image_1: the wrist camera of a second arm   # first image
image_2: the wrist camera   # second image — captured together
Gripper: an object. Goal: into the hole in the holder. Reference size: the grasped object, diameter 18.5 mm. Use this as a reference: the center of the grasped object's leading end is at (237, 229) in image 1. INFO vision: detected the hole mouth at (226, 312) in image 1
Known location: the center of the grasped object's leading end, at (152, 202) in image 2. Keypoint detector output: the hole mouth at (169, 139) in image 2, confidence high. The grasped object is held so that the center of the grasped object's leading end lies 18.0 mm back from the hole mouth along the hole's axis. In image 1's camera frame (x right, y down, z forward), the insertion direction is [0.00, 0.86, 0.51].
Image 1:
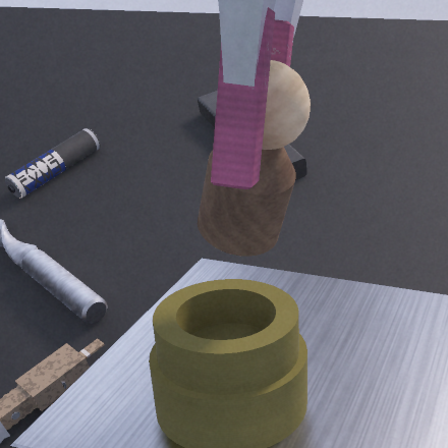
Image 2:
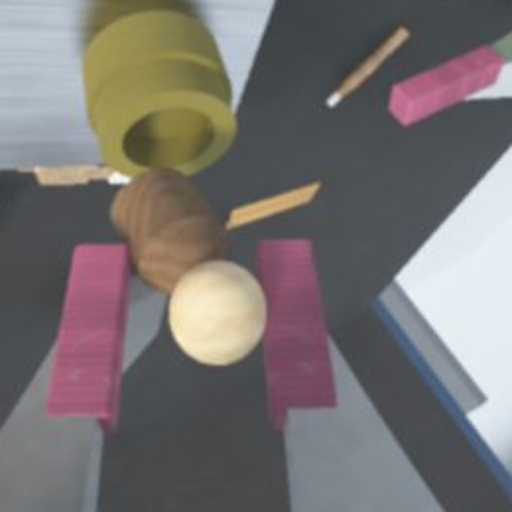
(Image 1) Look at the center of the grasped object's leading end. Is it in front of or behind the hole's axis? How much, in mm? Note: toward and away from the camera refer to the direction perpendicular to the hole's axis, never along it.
6 mm behind
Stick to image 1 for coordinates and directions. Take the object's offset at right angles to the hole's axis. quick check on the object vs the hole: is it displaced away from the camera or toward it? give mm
away from the camera, 6 mm
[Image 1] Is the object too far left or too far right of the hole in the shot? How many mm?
Right, 4 mm
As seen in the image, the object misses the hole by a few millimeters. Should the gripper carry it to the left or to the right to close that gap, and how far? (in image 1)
To the left, 4 mm
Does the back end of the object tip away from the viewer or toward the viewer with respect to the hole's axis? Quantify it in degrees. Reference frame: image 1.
17° toward
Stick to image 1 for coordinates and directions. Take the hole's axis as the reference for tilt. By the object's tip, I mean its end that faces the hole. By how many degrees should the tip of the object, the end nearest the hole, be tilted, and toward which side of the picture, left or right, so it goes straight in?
12° to the right
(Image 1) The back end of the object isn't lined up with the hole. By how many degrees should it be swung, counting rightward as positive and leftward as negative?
-12°
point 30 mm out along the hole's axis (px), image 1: (218, 189)
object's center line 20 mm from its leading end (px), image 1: (255, 155)
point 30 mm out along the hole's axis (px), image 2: (195, 250)
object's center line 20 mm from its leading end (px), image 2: (190, 265)
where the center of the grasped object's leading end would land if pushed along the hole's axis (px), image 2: (140, 138)
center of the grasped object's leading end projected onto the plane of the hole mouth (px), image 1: (241, 298)
